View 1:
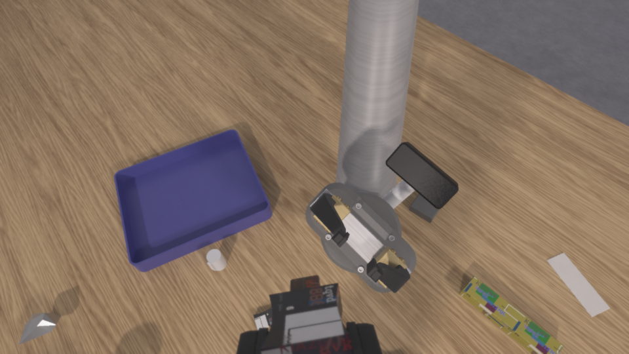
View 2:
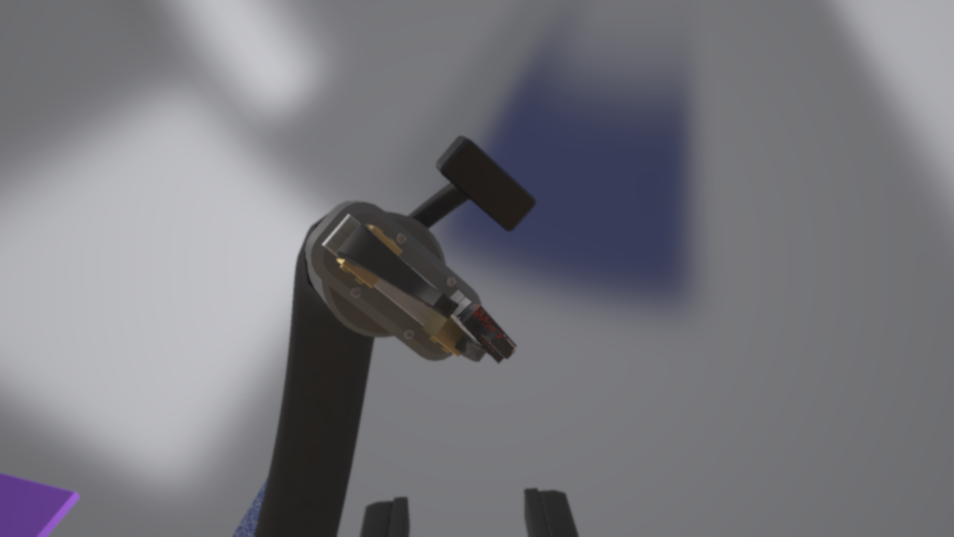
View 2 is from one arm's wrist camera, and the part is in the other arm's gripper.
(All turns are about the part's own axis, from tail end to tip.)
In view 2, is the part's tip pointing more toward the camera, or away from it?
toward
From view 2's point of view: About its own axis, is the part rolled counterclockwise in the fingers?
no
